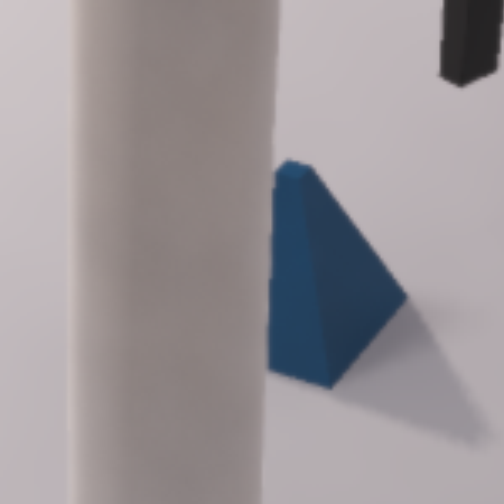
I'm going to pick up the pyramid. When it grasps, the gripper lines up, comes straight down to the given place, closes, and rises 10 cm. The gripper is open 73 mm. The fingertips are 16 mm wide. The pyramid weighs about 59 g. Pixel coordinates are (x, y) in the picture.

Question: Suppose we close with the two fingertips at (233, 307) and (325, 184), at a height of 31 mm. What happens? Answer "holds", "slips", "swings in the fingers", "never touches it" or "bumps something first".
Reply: holds
